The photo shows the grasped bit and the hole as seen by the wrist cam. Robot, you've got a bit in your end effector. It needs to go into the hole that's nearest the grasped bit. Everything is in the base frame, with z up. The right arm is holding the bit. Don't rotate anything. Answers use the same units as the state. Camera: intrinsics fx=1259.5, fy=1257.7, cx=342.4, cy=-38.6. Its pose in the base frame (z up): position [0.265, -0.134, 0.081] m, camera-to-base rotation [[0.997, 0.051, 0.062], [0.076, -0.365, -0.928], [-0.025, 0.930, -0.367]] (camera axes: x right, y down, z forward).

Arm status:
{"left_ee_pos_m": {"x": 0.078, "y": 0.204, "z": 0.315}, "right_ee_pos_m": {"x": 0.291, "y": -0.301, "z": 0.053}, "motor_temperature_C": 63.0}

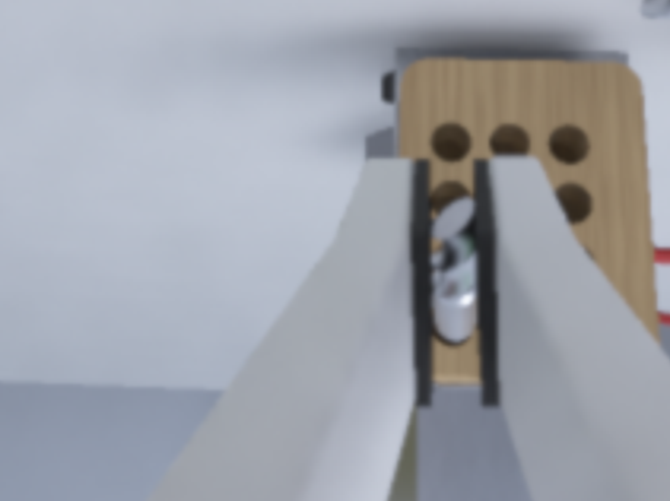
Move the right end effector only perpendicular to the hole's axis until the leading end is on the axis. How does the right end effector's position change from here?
{"x": 0.001, "y": 0.000, "z": -0.002}
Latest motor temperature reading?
63.0 C
